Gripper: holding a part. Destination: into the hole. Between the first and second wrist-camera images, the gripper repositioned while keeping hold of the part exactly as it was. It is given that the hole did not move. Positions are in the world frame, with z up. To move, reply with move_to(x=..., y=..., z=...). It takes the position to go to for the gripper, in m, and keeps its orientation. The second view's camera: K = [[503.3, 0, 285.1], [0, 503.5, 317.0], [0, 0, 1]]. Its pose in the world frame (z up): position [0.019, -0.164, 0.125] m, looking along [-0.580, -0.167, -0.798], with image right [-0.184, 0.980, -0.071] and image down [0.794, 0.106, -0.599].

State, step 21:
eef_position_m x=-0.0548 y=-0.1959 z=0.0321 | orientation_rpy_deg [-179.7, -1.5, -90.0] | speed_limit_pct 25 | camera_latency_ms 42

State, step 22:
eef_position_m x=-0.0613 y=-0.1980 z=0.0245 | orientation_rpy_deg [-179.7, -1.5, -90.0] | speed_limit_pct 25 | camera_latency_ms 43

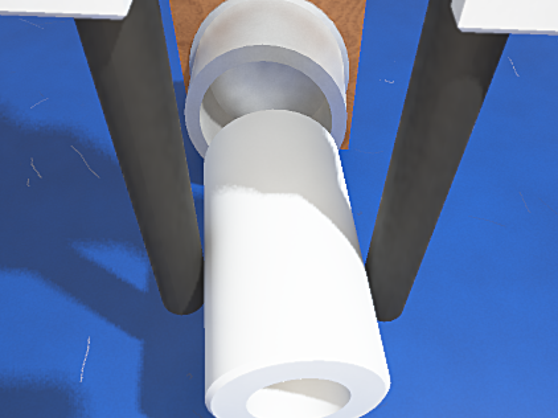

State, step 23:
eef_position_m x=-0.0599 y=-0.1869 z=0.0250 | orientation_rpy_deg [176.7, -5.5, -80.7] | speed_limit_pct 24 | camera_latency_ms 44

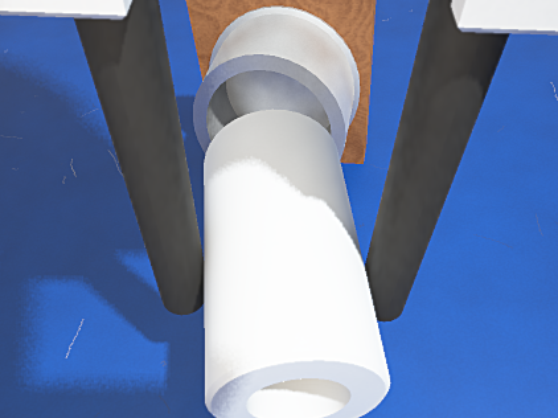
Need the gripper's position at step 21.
x=-0.0548 y=-0.1959 z=0.0321
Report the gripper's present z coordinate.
0.0250 m
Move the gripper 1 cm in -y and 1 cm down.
move_to(x=-0.0599, y=-0.1969, z=0.0150)
